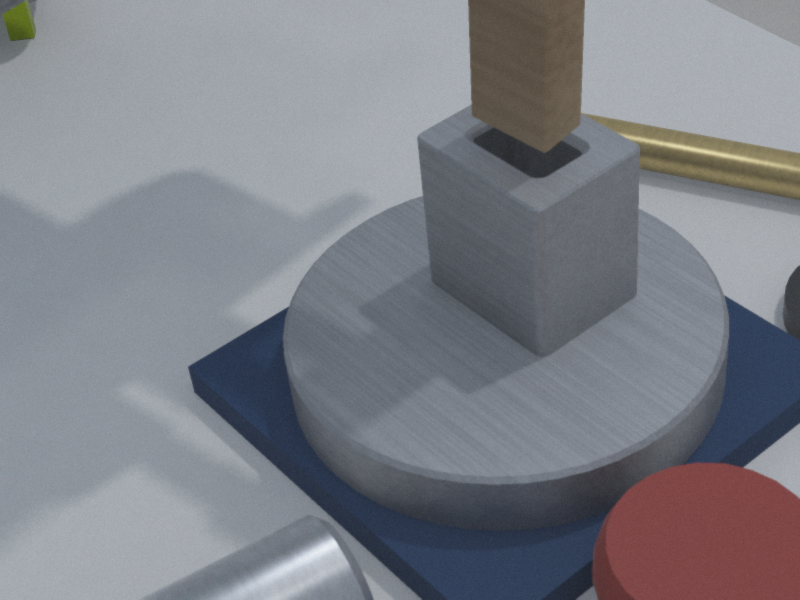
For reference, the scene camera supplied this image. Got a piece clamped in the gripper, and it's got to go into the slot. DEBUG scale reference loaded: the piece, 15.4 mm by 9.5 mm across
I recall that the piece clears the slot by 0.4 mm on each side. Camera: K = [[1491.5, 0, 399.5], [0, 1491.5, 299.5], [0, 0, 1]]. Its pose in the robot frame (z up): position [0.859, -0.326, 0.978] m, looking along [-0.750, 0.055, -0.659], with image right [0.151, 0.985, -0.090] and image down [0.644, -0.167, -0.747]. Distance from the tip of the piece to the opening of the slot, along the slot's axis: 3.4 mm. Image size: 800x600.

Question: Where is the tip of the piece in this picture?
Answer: [525, 123]
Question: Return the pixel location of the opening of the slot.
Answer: [526, 140]
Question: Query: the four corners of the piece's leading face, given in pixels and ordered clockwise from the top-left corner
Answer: [477, 118], [507, 94], [575, 127], [544, 153]
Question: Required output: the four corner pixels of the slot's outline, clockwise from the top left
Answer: [469, 134], [515, 108], [584, 147], [538, 175]
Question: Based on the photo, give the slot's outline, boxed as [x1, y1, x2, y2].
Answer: [469, 108, 584, 175]
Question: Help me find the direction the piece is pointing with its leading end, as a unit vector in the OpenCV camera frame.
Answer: [0.06, 0.69, 0.72]
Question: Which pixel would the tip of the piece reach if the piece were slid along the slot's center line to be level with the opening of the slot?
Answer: [526, 140]
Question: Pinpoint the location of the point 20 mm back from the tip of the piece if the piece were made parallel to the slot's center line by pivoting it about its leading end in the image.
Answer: [521, 14]
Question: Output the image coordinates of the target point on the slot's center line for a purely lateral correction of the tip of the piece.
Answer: [525, 123]
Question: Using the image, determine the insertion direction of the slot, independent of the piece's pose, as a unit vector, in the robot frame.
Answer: [0.00, 0.00, -1.00]
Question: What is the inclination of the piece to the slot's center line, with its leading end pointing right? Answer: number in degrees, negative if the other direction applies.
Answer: -2
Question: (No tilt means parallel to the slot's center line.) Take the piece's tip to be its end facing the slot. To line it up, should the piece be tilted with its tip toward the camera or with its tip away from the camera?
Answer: Tilt it 5° with its tip toward the camera.
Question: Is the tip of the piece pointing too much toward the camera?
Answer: No
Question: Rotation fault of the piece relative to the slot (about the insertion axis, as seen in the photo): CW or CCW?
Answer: CCW
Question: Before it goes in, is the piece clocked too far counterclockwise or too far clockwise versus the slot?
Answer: counterclockwise
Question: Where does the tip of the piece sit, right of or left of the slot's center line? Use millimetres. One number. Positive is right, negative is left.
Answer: 0.0
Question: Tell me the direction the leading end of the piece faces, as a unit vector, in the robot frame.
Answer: [-0.09, -0.02, -1.00]
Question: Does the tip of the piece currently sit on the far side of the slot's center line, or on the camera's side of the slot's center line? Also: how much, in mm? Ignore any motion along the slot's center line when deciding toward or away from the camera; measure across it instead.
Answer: 0.0 mm
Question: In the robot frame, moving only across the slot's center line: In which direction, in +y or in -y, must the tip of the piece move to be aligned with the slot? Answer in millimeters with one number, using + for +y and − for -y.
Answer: 0.0
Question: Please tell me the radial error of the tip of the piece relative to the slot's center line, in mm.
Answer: 0.0 mm
